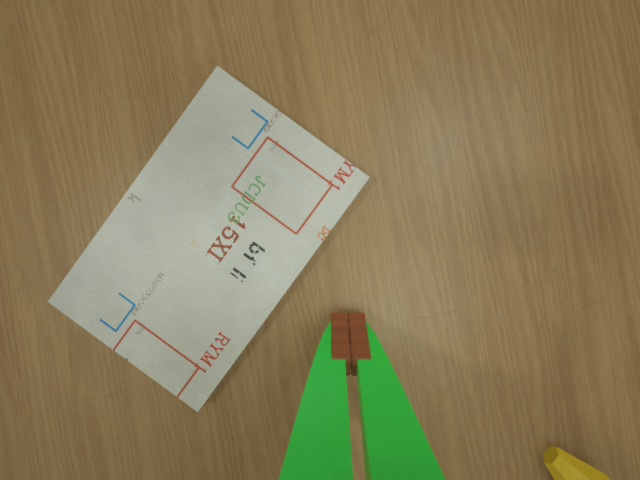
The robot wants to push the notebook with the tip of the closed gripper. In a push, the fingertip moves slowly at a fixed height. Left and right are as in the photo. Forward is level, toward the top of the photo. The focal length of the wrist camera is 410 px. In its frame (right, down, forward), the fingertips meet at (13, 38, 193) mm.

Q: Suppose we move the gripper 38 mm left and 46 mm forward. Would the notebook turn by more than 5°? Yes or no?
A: Yes

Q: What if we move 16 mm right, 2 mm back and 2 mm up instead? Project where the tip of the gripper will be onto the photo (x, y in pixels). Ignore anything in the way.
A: (382, 326)

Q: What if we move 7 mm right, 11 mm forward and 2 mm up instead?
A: (363, 297)

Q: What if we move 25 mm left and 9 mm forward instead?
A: (293, 300)
